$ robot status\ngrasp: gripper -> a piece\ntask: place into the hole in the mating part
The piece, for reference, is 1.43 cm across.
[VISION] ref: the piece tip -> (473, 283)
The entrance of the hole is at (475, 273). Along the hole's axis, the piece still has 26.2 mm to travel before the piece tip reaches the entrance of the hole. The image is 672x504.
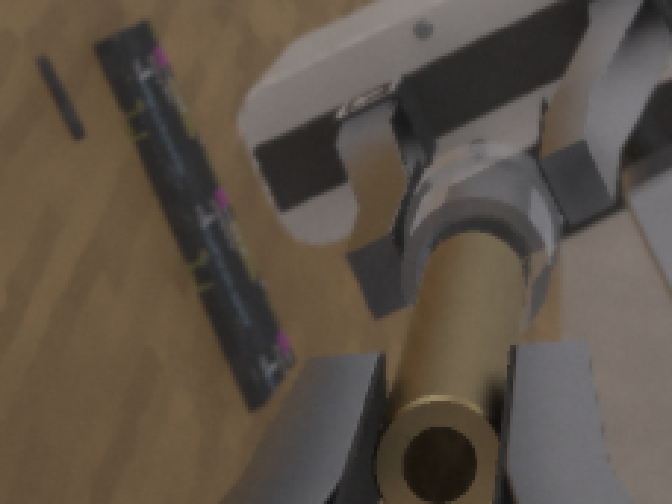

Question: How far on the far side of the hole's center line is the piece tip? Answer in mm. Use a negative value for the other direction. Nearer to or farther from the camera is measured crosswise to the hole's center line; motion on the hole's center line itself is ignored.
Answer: -9
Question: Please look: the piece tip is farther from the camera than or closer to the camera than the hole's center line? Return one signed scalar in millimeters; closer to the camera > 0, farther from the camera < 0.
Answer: 9
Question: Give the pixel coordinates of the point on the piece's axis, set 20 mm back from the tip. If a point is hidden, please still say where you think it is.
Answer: (461, 345)
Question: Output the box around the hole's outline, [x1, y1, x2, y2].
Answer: [422, 219, 528, 327]
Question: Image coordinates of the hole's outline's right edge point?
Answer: (527, 282)
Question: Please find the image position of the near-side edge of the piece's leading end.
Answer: (482, 232)
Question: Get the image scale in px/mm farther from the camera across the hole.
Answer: 6.5
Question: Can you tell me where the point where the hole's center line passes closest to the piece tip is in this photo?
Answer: (462, 345)
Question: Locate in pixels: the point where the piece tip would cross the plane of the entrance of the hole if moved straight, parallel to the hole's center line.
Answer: (485, 218)
